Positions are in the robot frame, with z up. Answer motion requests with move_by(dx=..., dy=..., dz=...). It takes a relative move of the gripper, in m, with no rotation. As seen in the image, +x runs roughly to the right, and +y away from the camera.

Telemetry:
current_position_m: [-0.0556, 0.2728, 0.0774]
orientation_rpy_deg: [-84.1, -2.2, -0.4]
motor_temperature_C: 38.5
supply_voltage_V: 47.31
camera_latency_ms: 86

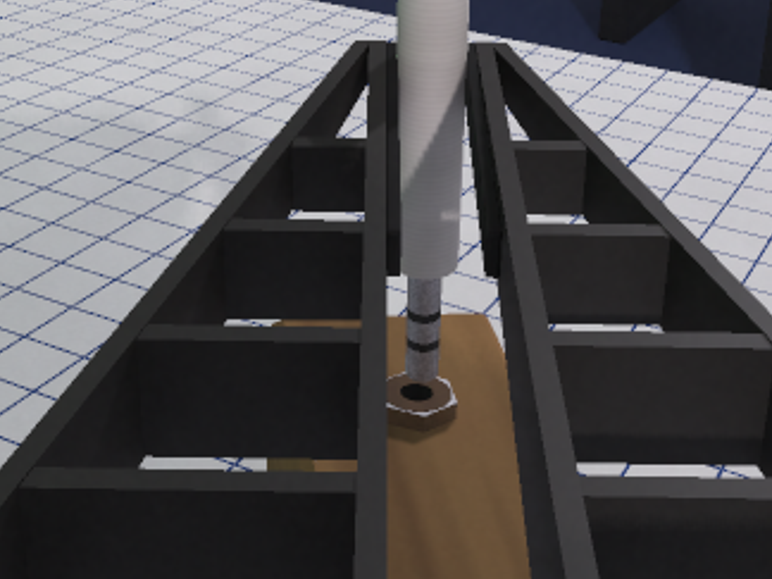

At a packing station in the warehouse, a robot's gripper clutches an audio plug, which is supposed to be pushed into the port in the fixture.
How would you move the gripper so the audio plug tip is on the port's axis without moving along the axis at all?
move_by(dx=0.0001, dy=0.0085, dz=0.0000)
